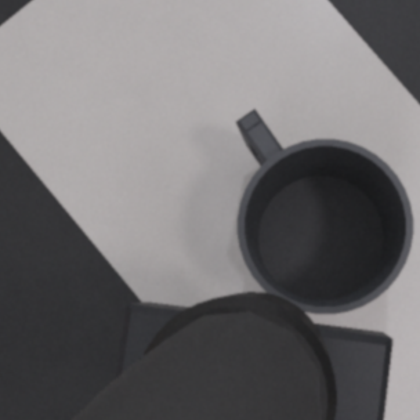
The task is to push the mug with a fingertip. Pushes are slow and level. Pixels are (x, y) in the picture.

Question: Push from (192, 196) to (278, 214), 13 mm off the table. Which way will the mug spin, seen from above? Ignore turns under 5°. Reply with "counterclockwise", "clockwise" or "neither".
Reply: neither
